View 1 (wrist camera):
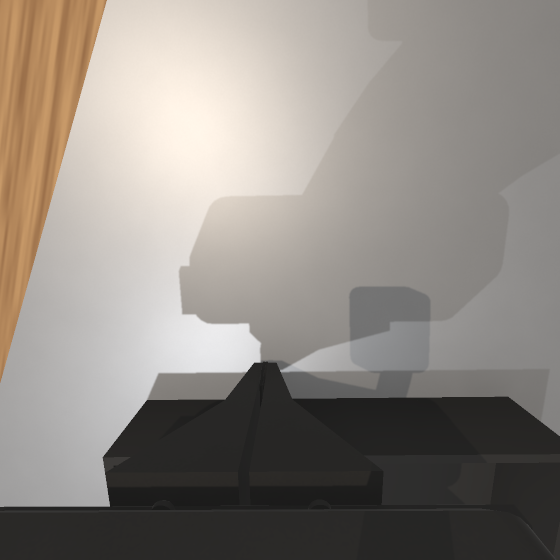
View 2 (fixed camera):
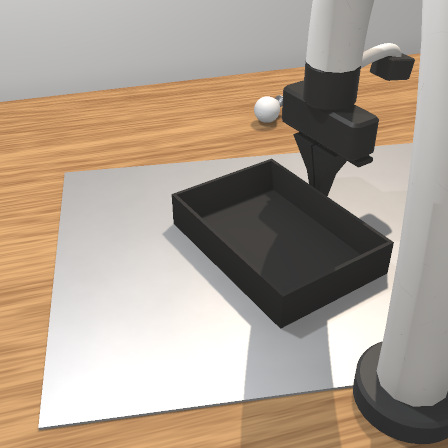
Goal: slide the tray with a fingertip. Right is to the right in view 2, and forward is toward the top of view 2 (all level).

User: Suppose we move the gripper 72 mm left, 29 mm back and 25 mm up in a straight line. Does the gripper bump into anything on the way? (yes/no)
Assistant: yes
